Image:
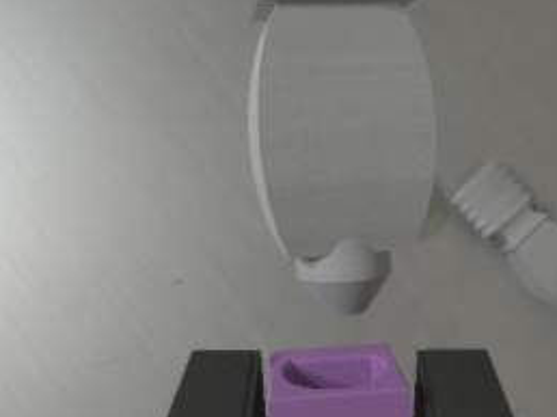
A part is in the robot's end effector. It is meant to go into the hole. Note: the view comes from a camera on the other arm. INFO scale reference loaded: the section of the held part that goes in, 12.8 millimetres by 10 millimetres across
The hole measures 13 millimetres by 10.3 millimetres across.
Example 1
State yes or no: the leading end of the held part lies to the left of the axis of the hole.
No
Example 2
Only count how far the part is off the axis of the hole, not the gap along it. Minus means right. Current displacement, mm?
-2.0 mm
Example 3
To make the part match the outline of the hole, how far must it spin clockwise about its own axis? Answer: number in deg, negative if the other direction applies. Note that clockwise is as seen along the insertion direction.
7
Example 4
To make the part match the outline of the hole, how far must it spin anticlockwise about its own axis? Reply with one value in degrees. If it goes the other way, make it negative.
-7
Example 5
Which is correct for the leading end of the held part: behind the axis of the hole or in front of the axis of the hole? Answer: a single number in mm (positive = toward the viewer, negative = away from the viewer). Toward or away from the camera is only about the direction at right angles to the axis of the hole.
-2.5
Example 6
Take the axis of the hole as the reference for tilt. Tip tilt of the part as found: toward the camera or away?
As found, the tip is tilted 3° toward the camera.
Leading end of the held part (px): (346, 310)
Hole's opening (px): (334, 367)
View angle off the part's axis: 77°
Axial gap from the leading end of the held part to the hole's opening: 6.7 mm
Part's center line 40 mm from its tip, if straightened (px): (331, 11)
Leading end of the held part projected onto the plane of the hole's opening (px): (348, 359)
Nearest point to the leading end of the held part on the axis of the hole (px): (331, 316)
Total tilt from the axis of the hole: 3°
